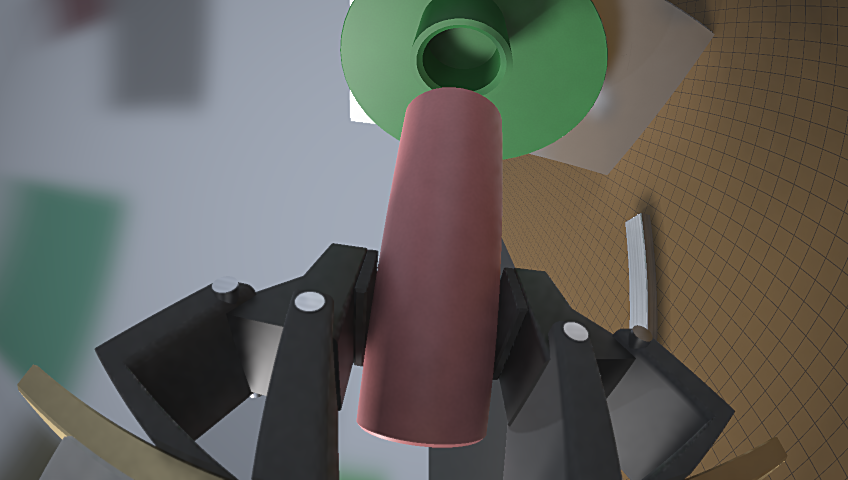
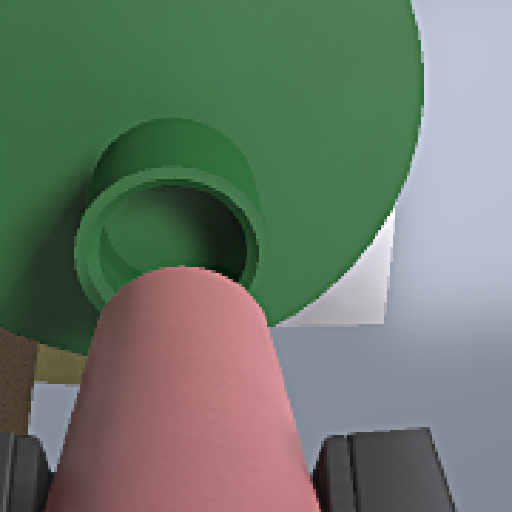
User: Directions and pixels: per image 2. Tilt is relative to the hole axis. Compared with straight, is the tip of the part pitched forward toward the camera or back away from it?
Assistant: The tip is pitched back away from the camera.
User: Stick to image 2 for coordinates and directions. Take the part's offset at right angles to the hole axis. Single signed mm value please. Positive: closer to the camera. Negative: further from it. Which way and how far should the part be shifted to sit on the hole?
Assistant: 0.8
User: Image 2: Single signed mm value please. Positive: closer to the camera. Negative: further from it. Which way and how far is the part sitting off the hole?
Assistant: -0.8
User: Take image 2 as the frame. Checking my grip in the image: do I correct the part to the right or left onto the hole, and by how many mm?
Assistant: Left, 1.5 mm
